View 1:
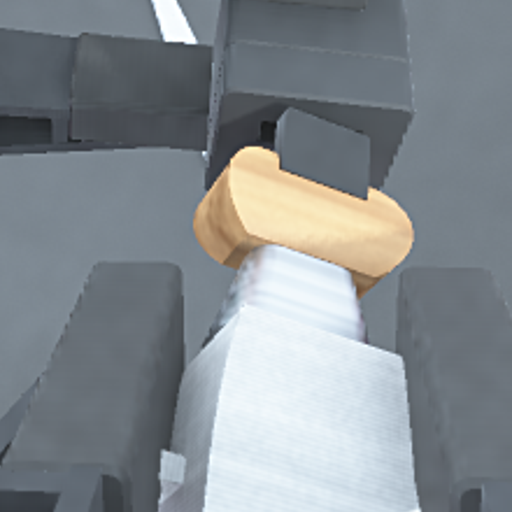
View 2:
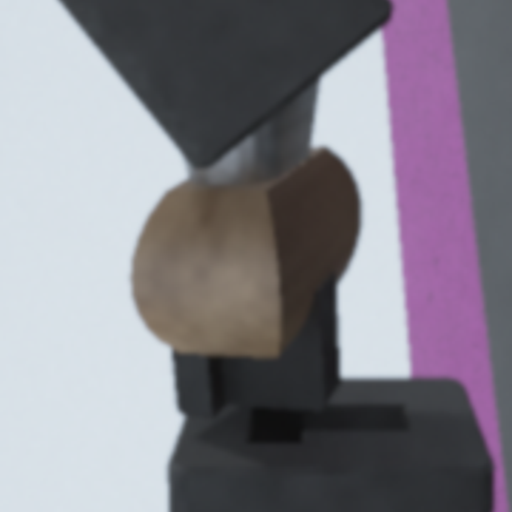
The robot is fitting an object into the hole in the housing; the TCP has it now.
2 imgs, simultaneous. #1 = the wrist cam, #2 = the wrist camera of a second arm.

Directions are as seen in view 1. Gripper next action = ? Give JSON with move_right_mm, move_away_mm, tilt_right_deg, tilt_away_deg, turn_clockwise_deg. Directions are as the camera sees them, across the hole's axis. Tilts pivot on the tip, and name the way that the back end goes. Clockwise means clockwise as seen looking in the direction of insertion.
{"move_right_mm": -0.7, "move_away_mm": 4.3, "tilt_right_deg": 4, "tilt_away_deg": 3, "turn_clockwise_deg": -16}
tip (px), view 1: [309, 145]
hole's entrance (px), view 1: [303, 155]
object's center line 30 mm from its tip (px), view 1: [286, 397]
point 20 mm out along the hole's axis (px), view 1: [304, 313]
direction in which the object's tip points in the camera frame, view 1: [0.14, -0.75, 0.65]
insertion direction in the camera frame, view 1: [0.06, -0.79, 0.61]
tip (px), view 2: [266, 394]
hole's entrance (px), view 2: [328, 417]
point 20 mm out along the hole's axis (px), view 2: [327, 133]
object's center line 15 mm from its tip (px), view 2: [252, 187]
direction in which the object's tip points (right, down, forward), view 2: [0.08, 0.93, 0.35]
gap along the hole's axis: 1.7 mm
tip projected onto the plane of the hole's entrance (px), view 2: [267, 418]
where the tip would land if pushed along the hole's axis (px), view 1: [309, 132]

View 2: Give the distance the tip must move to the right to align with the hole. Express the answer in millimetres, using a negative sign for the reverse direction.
4.4

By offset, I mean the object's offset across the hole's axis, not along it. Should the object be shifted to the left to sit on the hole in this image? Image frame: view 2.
No
